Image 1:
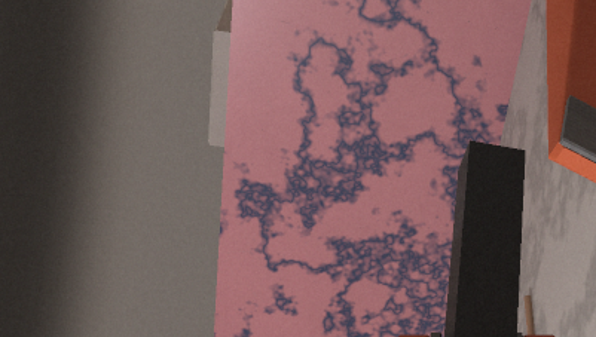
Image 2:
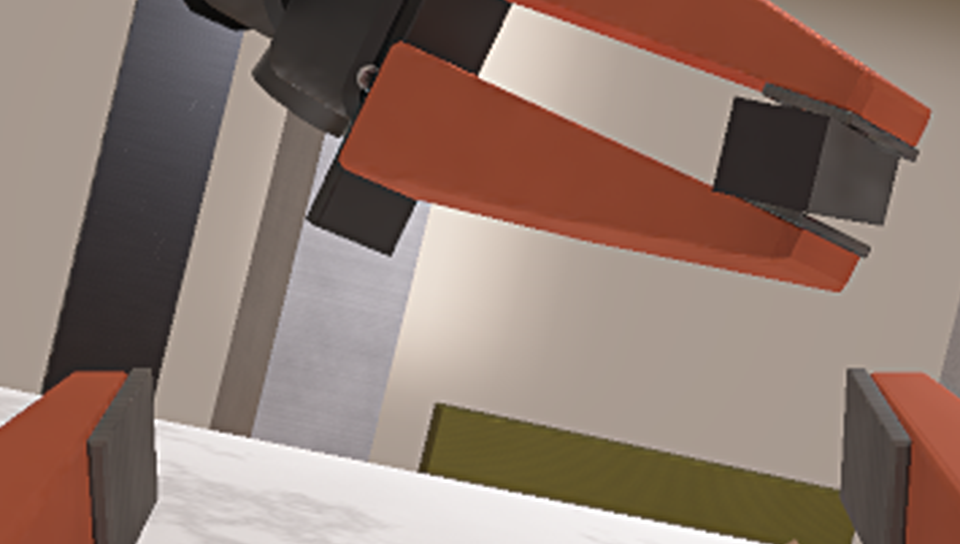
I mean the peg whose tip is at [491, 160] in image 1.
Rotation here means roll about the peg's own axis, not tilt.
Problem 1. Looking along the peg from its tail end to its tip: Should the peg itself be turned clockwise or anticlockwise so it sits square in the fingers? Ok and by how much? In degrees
anticlockwise, 12 degrees
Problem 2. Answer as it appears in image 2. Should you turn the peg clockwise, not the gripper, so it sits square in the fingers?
yes
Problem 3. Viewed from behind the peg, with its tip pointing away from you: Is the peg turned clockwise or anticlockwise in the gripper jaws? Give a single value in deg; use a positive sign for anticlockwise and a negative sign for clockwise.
-12
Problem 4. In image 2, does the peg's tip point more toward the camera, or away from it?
toward
